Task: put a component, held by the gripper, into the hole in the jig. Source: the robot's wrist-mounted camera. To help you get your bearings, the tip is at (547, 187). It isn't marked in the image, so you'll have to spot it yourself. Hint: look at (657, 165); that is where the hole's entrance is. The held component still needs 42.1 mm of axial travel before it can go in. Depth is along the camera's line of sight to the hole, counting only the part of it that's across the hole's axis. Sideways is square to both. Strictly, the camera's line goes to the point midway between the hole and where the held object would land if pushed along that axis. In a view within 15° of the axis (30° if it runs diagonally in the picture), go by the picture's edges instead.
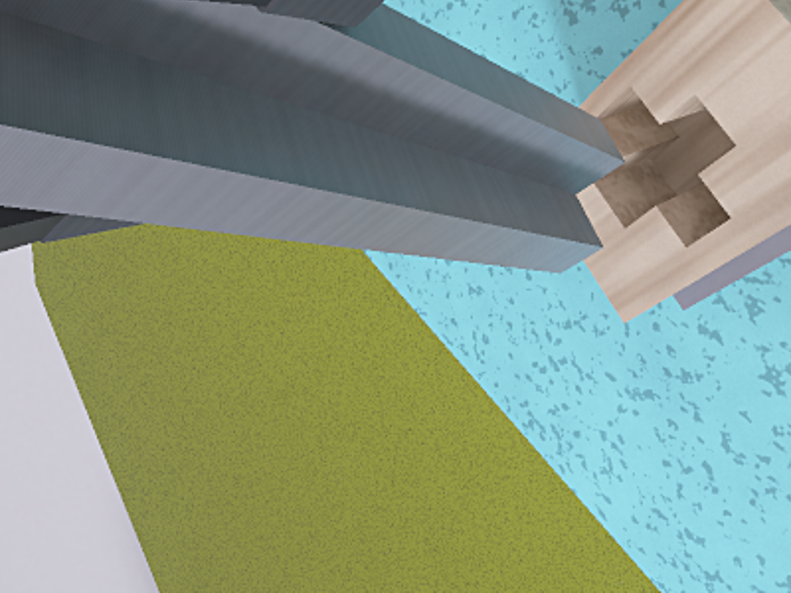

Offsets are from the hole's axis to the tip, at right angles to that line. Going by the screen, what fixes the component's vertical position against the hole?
Bring it lower
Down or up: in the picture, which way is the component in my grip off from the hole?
up
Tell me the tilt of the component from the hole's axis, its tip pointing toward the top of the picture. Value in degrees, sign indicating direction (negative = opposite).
-18
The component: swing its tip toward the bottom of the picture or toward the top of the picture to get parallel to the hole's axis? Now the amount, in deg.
18 degrees up
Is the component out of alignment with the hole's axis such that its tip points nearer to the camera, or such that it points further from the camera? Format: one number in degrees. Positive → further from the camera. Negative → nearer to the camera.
19
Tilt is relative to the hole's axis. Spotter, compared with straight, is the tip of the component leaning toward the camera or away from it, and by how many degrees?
Away from the camera, 19°
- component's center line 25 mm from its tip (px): (487, 168)
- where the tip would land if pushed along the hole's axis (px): (647, 151)
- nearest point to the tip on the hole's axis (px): (558, 204)
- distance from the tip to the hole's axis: 5 mm
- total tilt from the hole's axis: 25 degrees
